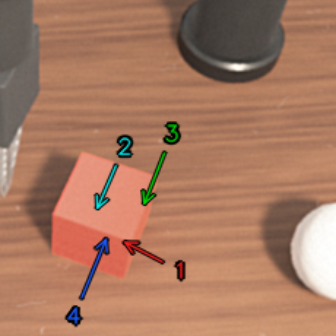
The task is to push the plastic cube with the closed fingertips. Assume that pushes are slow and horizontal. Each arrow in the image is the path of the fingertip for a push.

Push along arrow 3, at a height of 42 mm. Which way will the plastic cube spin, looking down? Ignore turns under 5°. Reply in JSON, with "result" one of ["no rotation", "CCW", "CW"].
{"result": "CW"}
